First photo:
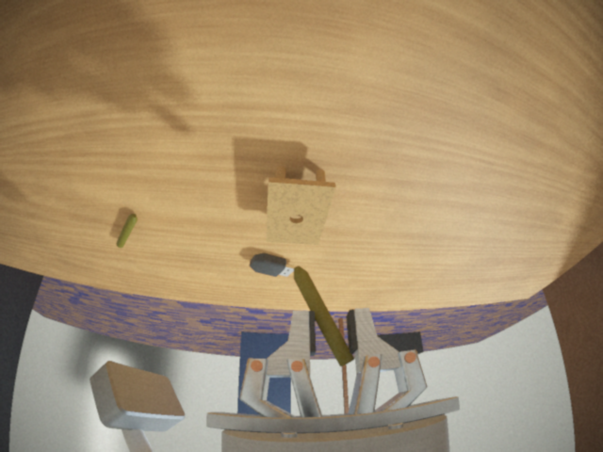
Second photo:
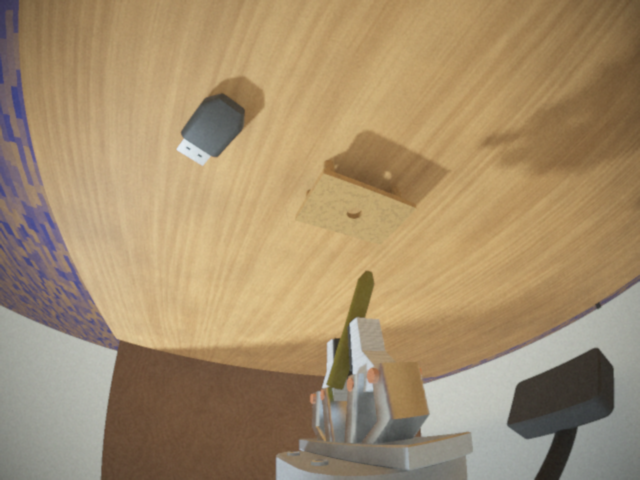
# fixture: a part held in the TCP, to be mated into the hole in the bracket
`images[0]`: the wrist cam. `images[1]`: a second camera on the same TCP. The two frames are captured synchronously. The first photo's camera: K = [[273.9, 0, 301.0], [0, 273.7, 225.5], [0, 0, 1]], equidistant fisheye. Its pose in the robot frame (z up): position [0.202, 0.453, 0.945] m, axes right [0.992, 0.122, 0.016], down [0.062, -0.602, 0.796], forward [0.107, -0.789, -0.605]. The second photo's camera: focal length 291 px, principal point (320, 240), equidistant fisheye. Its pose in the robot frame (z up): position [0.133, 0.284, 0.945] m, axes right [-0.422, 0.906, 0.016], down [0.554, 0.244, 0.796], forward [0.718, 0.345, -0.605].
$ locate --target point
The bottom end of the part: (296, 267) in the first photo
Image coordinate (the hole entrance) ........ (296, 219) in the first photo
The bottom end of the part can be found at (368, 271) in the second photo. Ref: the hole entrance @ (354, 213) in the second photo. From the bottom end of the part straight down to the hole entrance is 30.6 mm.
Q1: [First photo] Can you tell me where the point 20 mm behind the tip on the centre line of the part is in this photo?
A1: (317, 306)
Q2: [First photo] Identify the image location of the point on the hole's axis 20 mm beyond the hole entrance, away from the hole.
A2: (296, 251)
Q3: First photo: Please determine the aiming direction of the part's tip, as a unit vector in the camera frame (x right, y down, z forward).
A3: [-0.45, -0.81, 0.39]
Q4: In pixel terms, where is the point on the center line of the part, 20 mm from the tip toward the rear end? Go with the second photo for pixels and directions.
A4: (355, 319)
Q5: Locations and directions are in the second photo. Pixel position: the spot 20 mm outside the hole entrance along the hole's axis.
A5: (358, 248)
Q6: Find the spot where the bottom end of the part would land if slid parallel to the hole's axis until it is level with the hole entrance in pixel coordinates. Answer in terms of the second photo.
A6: (361, 214)
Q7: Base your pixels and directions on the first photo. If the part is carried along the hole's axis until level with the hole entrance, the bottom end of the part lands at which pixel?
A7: (296, 215)
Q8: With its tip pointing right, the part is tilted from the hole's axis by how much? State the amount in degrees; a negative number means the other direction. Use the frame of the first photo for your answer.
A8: -26
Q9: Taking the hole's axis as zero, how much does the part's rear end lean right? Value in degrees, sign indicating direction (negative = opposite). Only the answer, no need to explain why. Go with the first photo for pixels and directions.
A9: +26
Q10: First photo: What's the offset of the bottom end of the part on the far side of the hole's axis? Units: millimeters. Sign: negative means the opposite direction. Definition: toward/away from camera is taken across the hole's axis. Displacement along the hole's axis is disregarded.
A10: -3.3
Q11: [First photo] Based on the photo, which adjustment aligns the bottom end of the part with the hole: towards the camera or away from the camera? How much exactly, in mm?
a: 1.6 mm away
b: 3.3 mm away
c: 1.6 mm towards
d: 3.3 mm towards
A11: b
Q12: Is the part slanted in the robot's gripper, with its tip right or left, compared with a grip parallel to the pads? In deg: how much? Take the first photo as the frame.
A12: 26 degrees left
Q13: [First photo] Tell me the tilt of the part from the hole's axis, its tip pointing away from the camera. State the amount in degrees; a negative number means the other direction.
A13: -11
